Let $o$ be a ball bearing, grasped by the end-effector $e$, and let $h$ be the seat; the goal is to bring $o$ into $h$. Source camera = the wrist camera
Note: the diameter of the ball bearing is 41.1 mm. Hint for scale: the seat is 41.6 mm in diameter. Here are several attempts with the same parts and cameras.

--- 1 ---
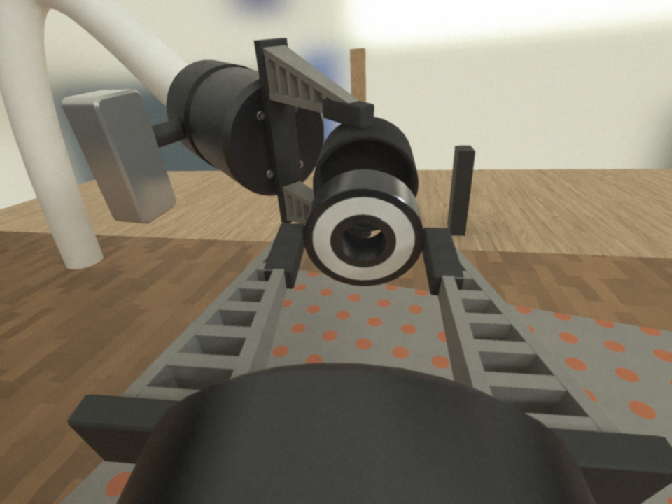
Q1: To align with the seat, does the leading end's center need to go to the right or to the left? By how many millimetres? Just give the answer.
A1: 0.0 mm
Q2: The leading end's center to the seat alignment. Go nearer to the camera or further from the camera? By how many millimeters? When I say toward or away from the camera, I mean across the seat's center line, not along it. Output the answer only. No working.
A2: 0.0 mm
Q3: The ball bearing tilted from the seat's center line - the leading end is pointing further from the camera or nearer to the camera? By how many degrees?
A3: 0°
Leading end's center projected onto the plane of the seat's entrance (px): (364, 188)

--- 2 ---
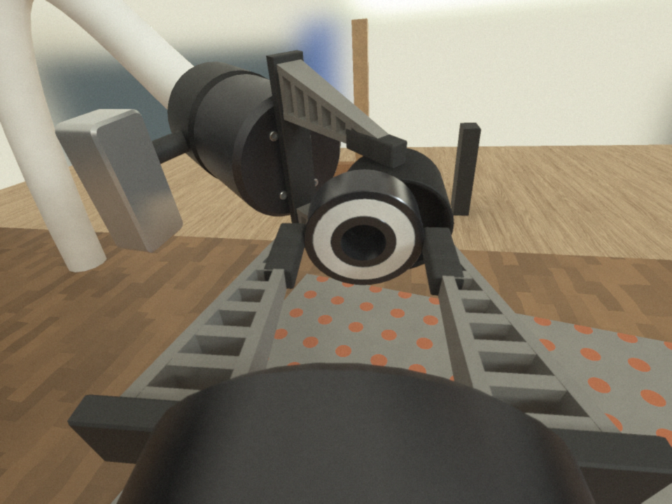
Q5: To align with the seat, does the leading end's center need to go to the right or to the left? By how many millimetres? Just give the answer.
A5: Right, 11.7 mm
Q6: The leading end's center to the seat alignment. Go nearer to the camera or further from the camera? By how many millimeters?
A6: Further, 8.7 mm
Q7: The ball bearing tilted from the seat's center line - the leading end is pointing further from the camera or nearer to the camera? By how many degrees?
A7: Further, 1°
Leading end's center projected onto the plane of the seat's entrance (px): (363, 213)

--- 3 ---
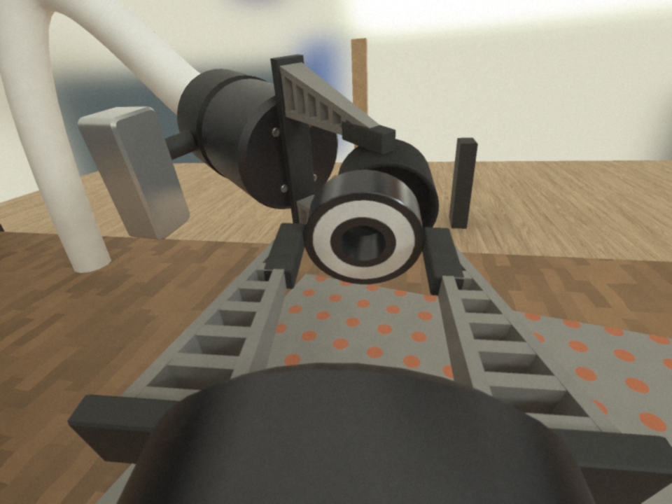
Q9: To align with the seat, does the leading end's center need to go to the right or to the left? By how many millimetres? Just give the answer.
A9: Right, 8.5 mm
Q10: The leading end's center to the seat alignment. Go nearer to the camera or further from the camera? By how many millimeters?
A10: Further, 10.0 mm
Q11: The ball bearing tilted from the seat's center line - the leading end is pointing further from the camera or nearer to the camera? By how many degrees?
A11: Nearer, 3°
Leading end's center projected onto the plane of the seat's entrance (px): (364, 192)

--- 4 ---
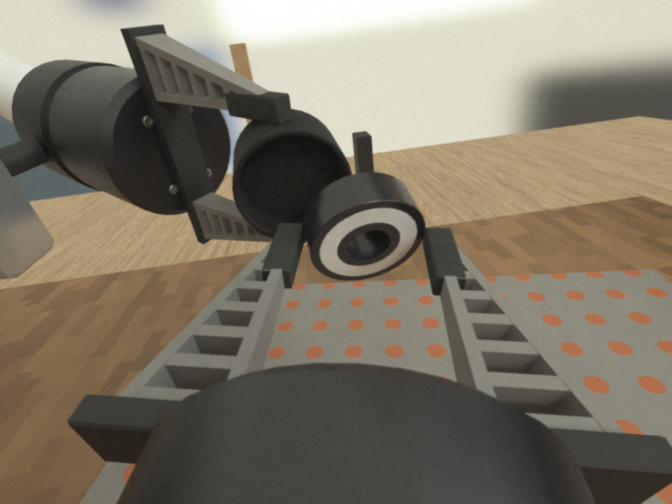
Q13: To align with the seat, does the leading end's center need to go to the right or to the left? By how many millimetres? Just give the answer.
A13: Left, 18.5 mm
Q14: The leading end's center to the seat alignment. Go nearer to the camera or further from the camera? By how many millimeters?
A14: Nearer, 12.0 mm
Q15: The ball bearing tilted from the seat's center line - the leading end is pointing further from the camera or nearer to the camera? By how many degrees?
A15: Nearer, 12°
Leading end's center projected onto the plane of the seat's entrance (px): (348, 198)

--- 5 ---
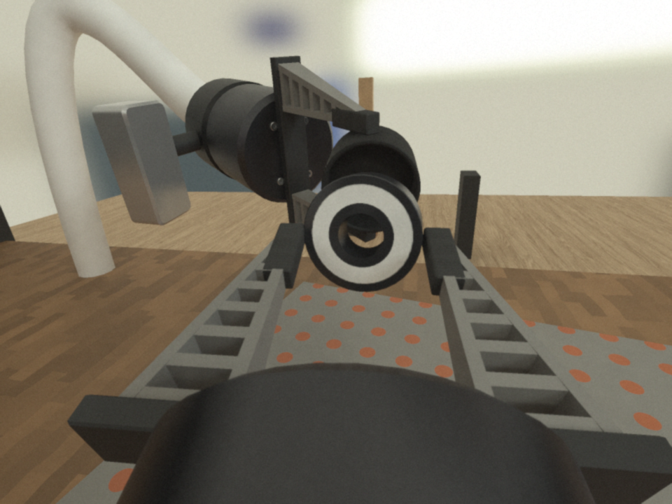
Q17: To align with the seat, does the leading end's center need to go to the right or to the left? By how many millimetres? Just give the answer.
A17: Right, 0.2 mm
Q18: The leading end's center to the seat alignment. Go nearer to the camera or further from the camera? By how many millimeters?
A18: 0.0 mm
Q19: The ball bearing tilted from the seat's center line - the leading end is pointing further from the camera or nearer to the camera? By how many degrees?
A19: Further, 17°
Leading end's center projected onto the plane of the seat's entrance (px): (369, 190)

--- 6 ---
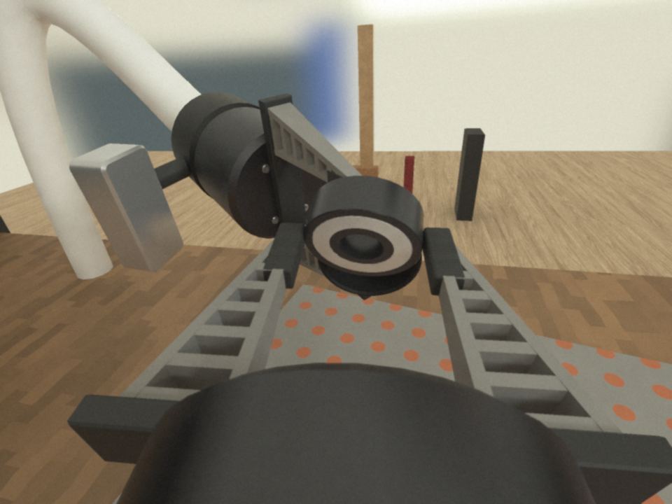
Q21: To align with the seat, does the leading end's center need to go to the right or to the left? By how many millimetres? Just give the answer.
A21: Right, 1.8 mm
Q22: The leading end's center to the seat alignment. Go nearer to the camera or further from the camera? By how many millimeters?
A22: Further, 29.8 mm
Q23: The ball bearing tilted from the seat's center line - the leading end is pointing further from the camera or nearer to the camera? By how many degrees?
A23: Nearer, 17°
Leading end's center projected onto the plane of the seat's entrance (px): (367, 204)

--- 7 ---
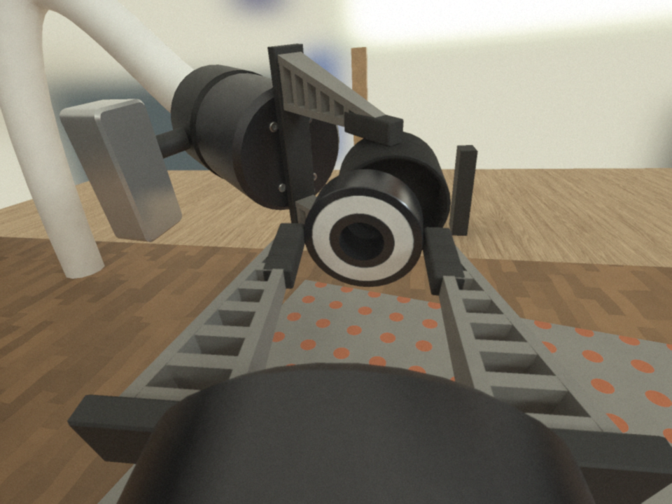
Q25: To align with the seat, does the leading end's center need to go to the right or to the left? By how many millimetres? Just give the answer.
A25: Right, 9.6 mm
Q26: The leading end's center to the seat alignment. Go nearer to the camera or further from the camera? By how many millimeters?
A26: Further, 1.9 mm
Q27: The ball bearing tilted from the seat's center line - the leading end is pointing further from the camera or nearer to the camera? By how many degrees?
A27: Further, 2°
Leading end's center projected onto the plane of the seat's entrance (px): (366, 207)

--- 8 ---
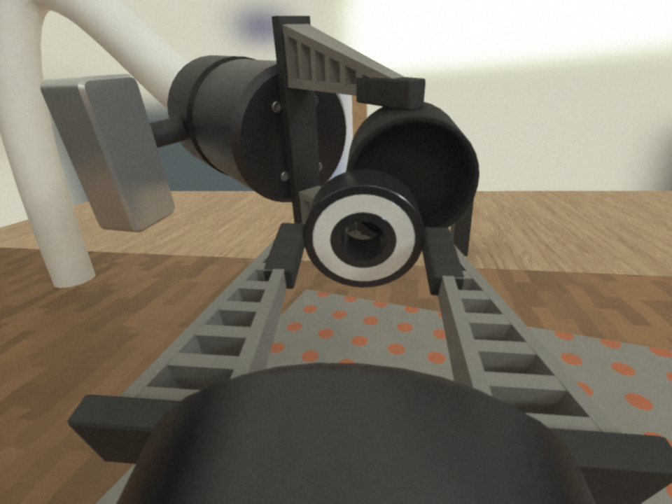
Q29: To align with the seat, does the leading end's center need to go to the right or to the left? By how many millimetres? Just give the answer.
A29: Right, 17.8 mm
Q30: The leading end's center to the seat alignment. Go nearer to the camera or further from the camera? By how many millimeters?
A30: Nearer, 12.5 mm
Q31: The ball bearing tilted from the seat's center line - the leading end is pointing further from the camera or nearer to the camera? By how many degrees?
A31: 0°
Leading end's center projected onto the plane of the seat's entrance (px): (363, 221)
